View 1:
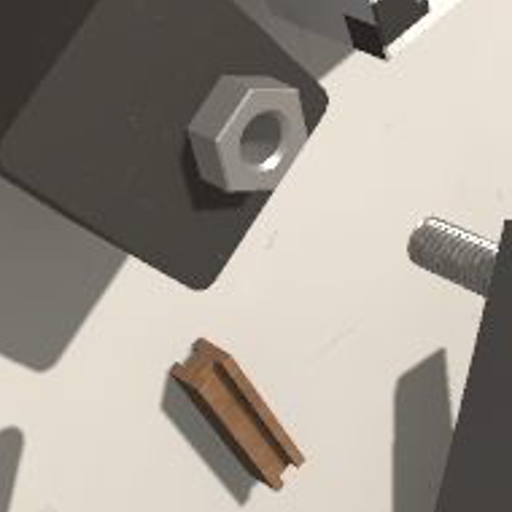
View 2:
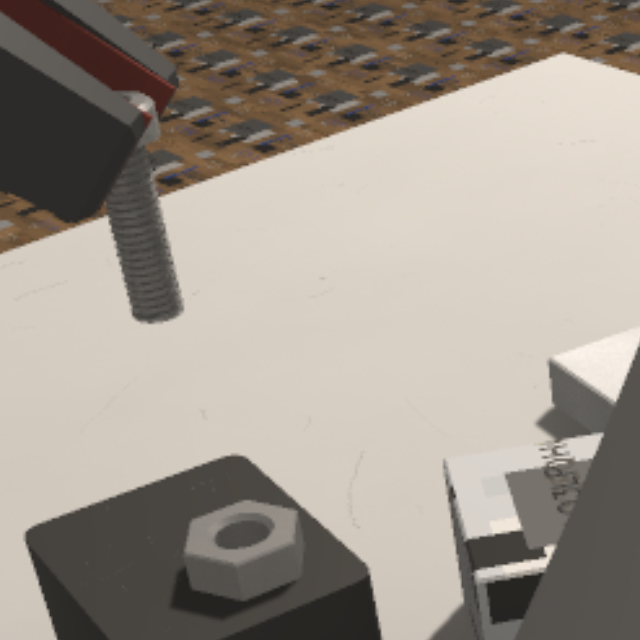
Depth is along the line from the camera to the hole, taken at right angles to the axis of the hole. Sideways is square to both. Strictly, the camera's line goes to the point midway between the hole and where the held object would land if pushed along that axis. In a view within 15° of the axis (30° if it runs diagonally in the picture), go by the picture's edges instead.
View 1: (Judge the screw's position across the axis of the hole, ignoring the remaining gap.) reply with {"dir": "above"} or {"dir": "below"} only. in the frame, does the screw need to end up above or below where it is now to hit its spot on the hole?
{"dir": "above"}
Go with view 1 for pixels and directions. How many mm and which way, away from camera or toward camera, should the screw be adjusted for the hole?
3.3 mm away from the camera.
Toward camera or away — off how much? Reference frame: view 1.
3.3 mm toward the camera.
